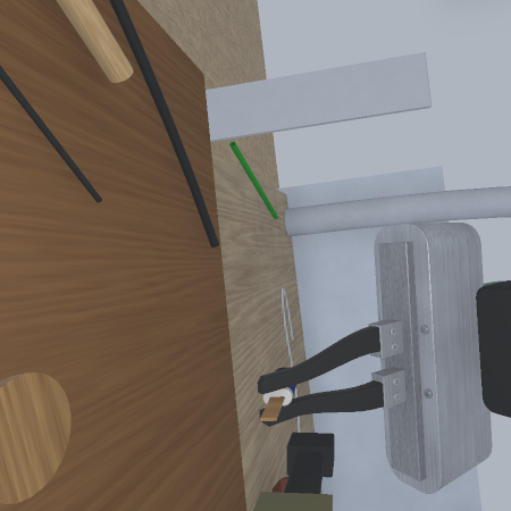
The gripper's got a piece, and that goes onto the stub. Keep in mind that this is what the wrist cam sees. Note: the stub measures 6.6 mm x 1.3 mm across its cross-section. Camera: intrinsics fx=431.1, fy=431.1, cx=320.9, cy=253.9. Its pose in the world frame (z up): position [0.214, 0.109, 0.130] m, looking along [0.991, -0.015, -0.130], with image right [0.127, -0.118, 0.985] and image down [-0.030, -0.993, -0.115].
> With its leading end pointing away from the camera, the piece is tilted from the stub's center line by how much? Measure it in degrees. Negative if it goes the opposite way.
3
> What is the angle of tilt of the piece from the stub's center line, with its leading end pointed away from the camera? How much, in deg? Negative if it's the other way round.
3
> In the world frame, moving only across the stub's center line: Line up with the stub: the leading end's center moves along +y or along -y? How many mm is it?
+y, 6 mm
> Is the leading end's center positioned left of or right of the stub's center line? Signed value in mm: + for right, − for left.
18
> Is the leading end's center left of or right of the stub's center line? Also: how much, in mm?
Right, 18 mm
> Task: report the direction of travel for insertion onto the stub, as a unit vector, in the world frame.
[1.00, 0.00, -0.08]
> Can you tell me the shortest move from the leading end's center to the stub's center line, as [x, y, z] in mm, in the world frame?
[-1.4, 6.3, -17.1]
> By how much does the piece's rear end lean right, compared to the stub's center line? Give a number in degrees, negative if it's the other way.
-2
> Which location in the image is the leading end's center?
(312, 446)
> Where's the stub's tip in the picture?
(268, 419)
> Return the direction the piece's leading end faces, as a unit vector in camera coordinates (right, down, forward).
[0.07, 0.04, 1.00]
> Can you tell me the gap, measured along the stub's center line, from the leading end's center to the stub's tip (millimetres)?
12 mm
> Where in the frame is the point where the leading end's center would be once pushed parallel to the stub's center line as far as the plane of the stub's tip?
(315, 431)
